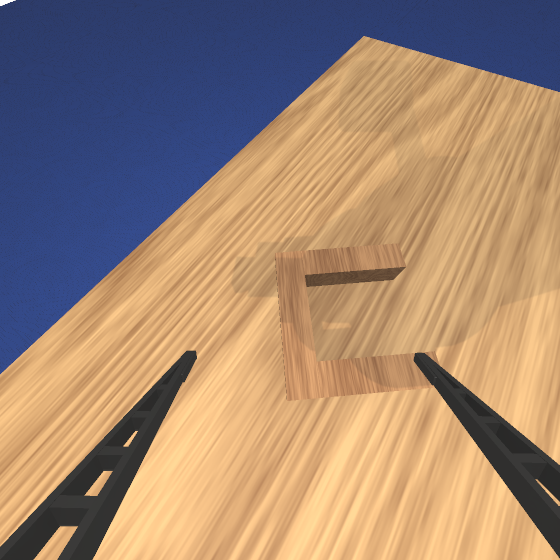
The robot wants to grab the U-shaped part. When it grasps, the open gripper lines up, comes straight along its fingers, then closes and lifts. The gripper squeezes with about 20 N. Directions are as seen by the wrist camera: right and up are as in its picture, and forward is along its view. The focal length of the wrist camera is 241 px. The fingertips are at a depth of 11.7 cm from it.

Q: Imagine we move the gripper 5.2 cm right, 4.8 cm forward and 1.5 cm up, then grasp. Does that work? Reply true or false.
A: false

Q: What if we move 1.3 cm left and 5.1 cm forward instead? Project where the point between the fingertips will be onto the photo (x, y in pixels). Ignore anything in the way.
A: (277, 332)

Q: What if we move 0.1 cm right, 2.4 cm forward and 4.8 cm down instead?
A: (302, 424)

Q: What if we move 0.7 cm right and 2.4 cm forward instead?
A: (312, 342)
